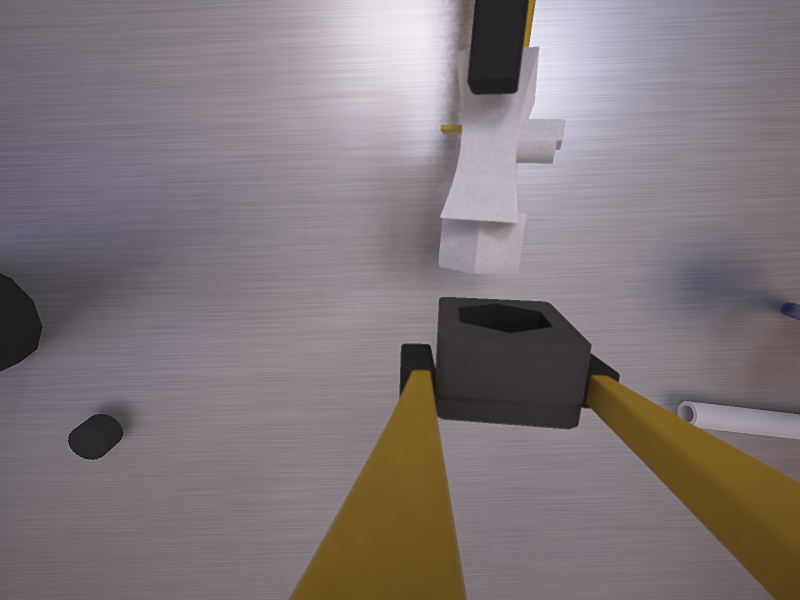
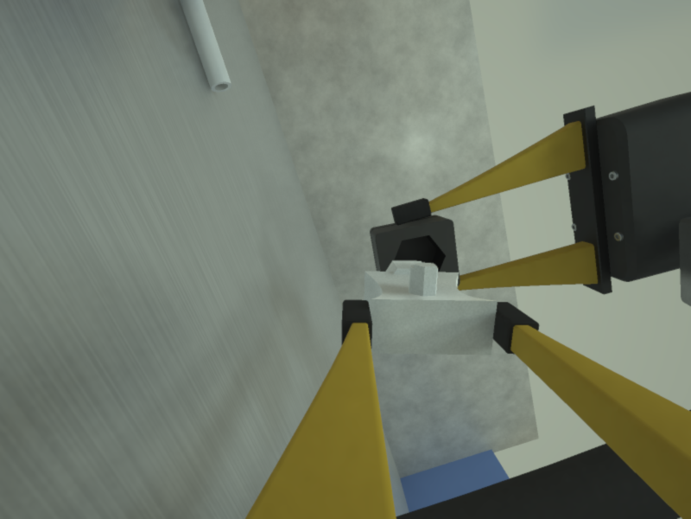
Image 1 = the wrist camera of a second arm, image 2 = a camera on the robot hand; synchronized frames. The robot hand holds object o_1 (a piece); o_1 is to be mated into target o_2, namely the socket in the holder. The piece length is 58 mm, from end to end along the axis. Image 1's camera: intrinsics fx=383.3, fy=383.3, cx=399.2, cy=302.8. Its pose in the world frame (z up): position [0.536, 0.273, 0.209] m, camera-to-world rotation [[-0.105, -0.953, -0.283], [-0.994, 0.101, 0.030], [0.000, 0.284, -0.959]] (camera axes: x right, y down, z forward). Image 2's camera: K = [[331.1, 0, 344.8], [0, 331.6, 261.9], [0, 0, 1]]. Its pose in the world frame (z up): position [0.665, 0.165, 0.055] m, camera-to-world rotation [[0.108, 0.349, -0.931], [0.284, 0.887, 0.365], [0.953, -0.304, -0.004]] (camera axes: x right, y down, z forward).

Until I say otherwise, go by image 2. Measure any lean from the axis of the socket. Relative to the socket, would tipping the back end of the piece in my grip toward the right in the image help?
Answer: Yes

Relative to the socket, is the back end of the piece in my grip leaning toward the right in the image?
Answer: No

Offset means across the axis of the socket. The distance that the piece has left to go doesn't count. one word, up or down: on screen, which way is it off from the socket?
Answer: down

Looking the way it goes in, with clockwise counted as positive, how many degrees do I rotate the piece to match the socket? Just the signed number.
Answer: -12

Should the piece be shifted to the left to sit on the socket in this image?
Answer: No

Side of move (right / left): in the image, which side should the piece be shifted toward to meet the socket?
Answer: Right

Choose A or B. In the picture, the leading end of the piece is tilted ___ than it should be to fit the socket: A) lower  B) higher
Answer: A
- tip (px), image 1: (479, 269)
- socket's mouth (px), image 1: (502, 316)
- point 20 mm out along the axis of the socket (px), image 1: (508, 253)
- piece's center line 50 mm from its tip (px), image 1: (497, 109)
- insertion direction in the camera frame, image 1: [-0.02, 0.96, 0.27]
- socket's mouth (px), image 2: (418, 261)
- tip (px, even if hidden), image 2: (404, 283)
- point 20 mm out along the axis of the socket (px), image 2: (429, 270)
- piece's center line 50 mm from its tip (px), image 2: (426, 319)
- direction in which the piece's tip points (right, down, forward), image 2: [0.01, -0.21, 0.98]
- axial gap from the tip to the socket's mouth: 12.7 mm
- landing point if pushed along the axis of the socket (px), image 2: (399, 276)
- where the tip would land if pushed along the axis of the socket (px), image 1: (476, 305)

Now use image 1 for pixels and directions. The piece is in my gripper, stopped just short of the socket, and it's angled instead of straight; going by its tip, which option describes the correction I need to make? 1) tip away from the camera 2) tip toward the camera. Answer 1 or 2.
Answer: 1

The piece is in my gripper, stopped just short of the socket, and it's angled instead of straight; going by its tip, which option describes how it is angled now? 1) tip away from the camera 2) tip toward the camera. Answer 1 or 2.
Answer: 2
